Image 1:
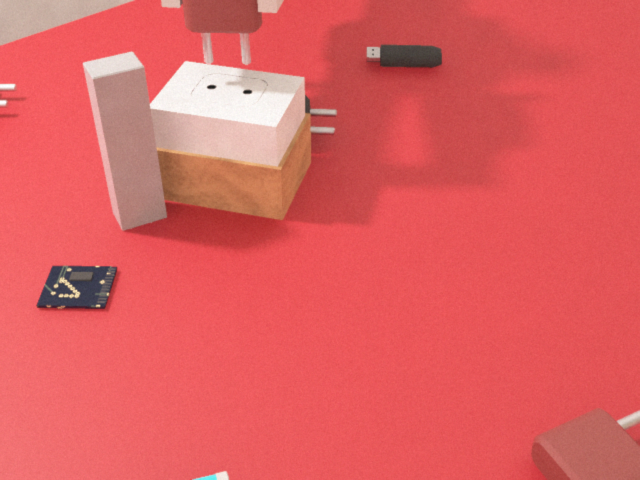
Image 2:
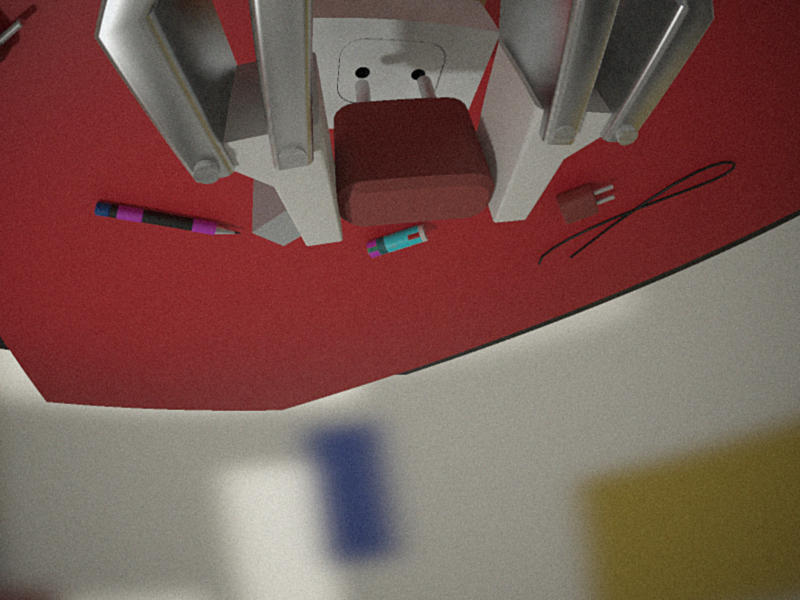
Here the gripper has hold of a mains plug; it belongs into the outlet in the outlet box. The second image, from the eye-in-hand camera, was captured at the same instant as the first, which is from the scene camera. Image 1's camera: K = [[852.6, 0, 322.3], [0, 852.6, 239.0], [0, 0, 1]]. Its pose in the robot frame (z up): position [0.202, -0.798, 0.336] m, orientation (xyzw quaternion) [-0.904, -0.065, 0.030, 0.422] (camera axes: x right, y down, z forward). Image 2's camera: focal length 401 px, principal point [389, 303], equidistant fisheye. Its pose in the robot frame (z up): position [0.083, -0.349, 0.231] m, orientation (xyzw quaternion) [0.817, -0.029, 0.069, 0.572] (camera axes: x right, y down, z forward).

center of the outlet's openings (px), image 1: [229, 89]
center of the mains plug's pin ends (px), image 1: [227, 62]
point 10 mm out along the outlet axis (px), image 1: [228, 71]
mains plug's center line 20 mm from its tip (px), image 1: [224, 24]
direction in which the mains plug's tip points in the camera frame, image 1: [0.03, 0.81, 0.59]
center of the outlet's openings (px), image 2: [390, 73]
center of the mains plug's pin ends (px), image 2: [393, 81]
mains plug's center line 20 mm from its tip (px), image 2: [401, 122]
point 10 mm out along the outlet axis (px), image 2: [395, 91]
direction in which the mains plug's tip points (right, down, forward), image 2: [-0.11, -0.91, 0.39]
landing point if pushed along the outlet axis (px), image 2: [387, 60]
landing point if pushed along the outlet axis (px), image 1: [229, 83]

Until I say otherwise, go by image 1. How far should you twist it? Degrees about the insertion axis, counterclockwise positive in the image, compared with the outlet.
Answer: -9

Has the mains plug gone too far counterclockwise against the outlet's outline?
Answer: Yes

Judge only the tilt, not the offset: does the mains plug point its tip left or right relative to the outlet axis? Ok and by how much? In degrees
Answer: 1 degree right

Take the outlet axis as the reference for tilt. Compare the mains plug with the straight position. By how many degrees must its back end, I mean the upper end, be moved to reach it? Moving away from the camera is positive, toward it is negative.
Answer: -4°

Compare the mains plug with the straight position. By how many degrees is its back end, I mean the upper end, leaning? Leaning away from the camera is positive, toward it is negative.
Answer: +4°

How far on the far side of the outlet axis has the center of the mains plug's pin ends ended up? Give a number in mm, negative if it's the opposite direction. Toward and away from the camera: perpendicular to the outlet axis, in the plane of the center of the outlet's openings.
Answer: 5.8
